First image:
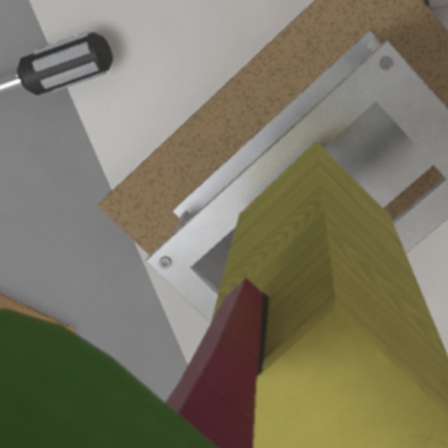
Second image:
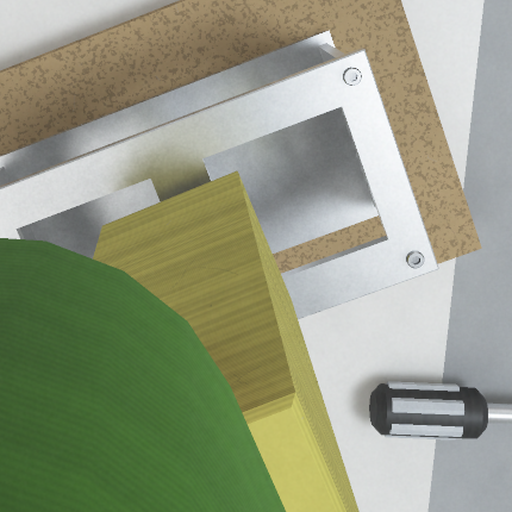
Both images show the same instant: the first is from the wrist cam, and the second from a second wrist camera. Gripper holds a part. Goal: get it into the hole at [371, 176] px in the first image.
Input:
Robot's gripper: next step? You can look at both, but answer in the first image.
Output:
Shift the part 23.2 mm right and 7.5 mm toward the camera. Then slide it straight in.
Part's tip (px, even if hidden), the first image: (314, 213)
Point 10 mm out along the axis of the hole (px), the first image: (373, 183)
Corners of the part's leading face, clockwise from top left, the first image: (243, 213), (315, 144), (385, 214), (313, 279)
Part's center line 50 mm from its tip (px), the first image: (318, 267)
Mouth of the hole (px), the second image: (110, 268)
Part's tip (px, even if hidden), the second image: (197, 261)
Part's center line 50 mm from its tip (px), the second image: (201, 334)
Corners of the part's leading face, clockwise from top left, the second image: (108, 226), (234, 175), (285, 295), (162, 343)
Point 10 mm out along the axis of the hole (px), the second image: (107, 280)
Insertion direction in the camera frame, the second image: [0.00, -0.23, 0.97]
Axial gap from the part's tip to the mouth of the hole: 5.5 mm
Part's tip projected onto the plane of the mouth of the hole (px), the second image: (197, 254)
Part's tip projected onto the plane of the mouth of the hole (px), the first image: (314, 208)
